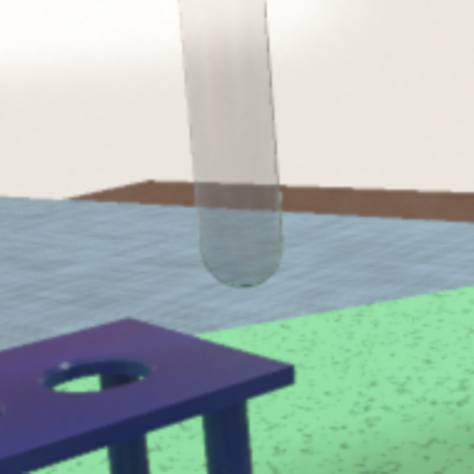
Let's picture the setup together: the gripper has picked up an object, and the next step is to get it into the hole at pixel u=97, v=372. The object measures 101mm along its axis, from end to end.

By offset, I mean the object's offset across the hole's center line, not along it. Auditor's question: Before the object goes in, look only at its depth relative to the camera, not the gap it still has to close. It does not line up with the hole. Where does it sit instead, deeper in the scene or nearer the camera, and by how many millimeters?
Deeper in the scene, 6 mm
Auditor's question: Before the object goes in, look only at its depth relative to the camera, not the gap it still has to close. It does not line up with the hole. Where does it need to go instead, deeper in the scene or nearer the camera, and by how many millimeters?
Nearer the camera, 6 mm
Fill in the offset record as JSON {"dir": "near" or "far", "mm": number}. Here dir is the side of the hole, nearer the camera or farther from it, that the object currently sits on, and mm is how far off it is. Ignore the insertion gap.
{"dir": "far", "mm": 6}
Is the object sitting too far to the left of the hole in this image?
No
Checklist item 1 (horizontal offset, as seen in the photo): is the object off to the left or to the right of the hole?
Right
